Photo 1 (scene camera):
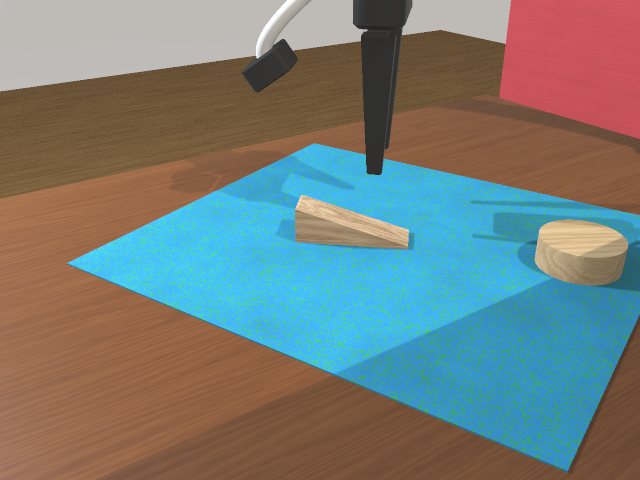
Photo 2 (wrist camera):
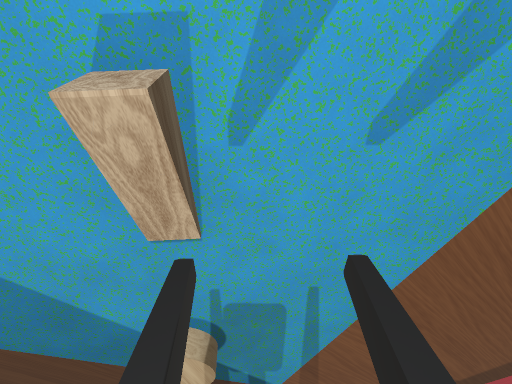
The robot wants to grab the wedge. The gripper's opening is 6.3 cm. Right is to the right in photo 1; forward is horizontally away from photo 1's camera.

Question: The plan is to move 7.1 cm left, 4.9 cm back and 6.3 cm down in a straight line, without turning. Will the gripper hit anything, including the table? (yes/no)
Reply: yes
